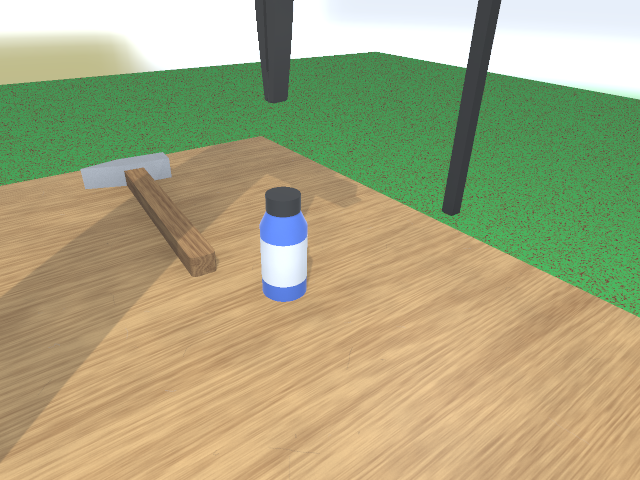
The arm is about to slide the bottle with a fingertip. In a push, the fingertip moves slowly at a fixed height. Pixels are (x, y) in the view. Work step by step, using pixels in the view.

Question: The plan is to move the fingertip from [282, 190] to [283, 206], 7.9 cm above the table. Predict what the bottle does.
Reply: Center of mass: [283, 248]
The push is 7.9 cm up, and the edge of the base is 1.9 cm past the center of mass.
Tipping takes table friction over about 0.2, and most tables have more.
Answer: It starts to tip over.
